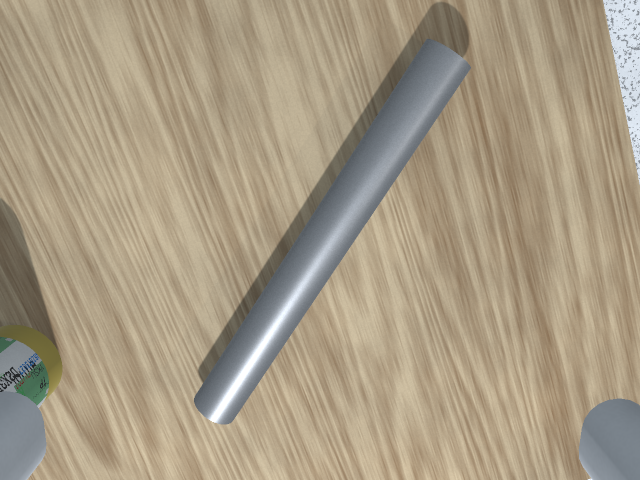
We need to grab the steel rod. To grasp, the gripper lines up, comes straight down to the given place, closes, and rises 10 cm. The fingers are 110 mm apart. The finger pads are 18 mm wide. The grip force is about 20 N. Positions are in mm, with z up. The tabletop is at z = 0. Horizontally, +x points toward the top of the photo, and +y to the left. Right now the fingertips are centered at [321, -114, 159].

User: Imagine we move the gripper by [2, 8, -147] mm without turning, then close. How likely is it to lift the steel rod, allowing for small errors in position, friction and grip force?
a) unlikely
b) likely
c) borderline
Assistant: a
